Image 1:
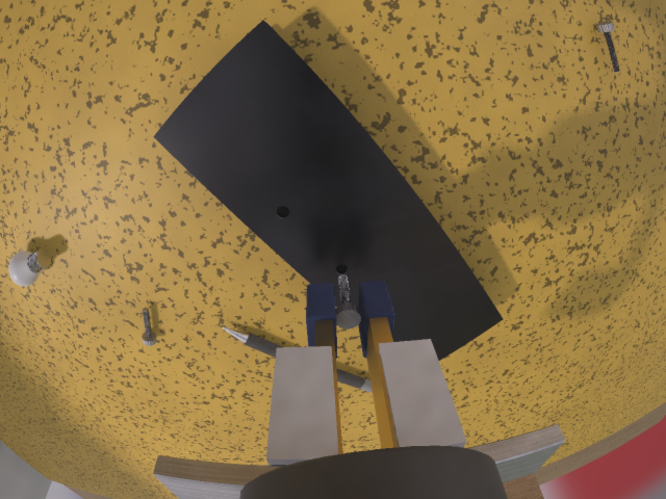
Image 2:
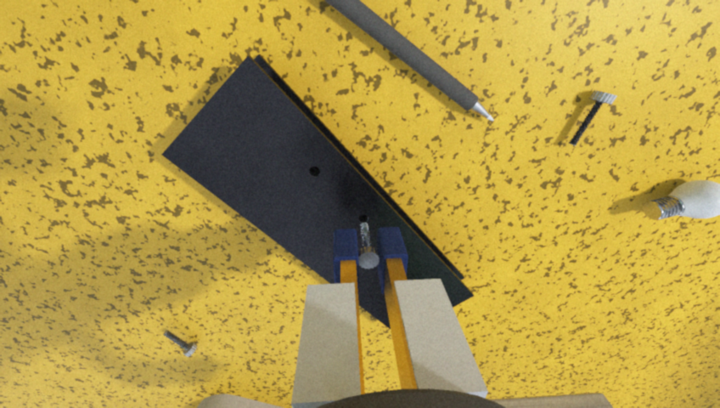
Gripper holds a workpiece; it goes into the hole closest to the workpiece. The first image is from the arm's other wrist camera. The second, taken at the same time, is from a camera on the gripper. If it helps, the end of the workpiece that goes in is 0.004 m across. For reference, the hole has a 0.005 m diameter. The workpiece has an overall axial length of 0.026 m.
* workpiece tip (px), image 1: (342, 278)
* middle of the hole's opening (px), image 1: (341, 269)
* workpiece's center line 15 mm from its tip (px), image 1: (345, 300)
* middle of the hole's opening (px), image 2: (363, 218)
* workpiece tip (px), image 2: (364, 225)
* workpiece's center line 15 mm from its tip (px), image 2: (366, 243)
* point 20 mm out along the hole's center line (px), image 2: (366, 242)
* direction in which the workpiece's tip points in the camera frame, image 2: [-0.05, -0.49, 0.87]
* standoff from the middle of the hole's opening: 6.4 mm
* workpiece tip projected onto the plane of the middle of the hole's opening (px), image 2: (363, 218)
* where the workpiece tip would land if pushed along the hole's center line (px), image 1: (341, 269)
